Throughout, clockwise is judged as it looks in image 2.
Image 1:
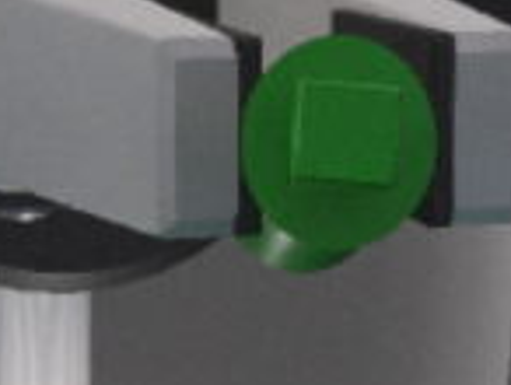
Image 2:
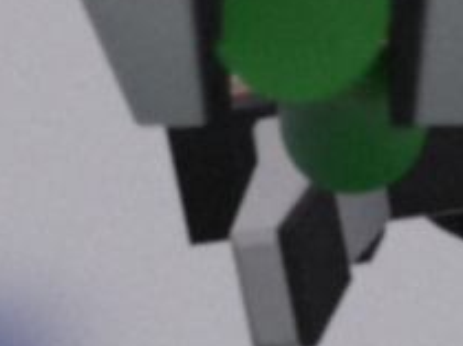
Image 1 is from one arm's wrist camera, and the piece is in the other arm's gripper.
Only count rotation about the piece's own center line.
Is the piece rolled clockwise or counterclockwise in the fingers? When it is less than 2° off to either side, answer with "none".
Counterclockwise

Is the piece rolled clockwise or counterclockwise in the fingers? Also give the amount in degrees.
Counterclockwise, 9°
